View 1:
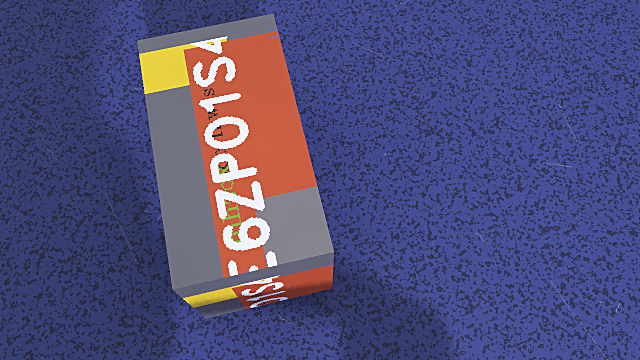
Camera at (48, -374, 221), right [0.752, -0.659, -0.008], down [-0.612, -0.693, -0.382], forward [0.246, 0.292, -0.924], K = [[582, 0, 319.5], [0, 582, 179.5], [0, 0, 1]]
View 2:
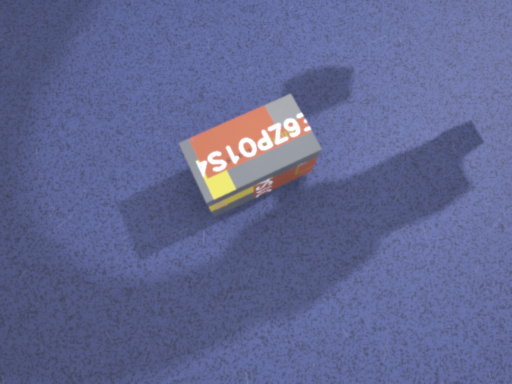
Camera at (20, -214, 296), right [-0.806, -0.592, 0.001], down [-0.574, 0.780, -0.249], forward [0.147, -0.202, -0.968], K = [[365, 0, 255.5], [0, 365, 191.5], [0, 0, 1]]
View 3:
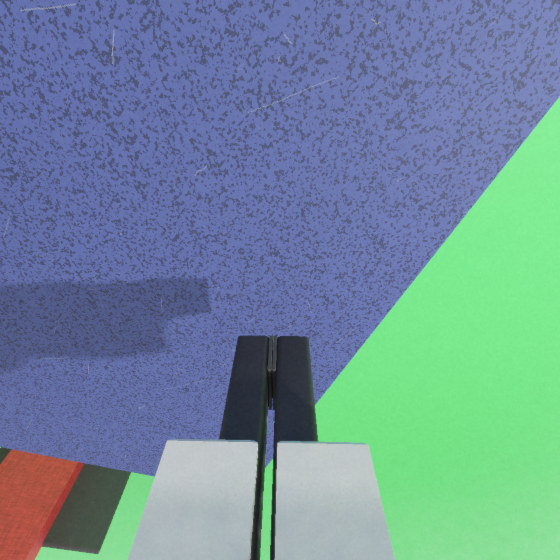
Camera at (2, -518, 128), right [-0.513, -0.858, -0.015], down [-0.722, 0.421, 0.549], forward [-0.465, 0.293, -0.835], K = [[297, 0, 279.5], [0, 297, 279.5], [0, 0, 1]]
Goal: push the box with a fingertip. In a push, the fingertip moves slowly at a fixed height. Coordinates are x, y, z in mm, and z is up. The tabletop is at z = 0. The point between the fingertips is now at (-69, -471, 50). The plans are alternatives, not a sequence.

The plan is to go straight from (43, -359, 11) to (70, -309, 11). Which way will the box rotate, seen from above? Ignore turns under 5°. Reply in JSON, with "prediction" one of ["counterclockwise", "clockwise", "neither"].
{"prediction": "neither"}

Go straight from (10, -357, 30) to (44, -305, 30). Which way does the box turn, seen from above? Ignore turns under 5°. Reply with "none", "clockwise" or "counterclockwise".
clockwise

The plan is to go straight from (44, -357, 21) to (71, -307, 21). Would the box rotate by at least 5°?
No.

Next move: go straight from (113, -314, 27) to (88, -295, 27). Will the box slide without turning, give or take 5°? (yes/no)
yes

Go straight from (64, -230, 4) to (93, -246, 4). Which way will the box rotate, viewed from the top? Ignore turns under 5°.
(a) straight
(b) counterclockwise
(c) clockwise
c

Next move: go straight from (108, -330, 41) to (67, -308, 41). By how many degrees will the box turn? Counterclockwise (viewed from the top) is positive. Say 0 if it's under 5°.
-33

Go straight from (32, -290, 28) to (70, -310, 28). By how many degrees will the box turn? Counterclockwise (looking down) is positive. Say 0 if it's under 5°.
27
